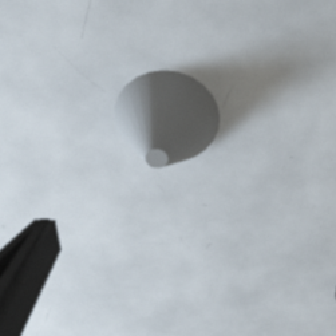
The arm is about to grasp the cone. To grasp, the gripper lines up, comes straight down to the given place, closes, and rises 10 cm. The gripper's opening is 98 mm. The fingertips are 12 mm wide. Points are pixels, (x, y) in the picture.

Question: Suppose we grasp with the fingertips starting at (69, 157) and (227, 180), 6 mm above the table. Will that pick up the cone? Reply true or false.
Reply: false
